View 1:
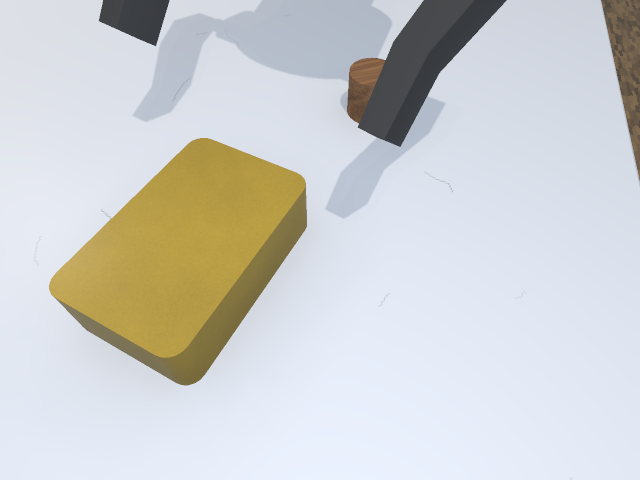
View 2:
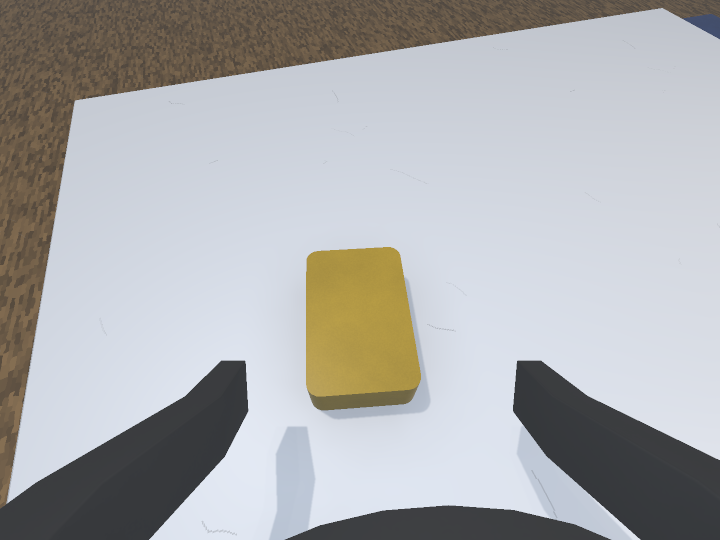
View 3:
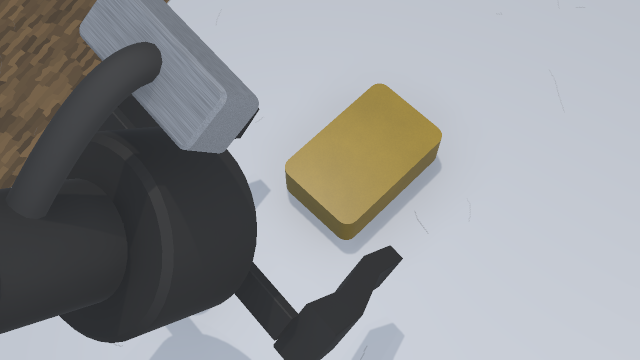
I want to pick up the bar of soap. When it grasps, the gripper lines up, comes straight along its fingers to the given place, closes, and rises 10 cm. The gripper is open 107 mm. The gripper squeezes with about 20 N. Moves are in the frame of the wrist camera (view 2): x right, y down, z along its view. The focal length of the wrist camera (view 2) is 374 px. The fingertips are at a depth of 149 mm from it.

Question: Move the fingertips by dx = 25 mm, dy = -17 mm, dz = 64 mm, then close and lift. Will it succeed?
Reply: No.

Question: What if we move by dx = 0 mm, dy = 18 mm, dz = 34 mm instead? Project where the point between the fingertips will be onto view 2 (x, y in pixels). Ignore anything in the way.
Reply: (377, 401)

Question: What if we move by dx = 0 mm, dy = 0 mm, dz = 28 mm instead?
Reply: (378, 368)

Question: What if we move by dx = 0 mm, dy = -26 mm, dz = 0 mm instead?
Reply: (381, 322)

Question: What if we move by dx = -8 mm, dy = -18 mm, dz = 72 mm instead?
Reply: (360, 319)
